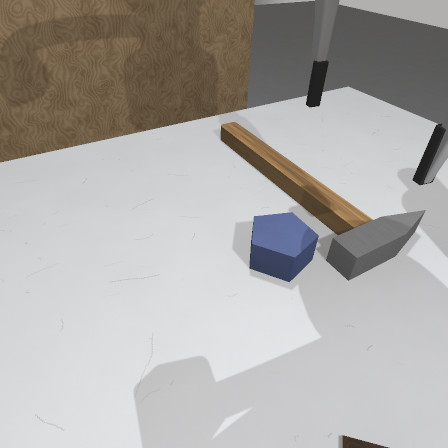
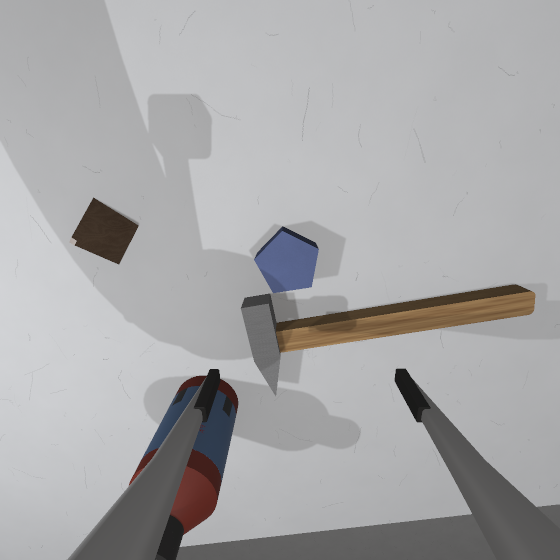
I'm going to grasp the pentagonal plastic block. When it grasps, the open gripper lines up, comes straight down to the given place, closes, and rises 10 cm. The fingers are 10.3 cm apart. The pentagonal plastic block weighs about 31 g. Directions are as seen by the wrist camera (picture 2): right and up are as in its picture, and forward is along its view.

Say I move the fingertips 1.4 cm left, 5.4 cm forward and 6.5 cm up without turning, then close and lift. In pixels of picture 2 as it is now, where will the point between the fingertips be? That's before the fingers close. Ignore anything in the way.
(282, 268)

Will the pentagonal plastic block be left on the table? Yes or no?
No
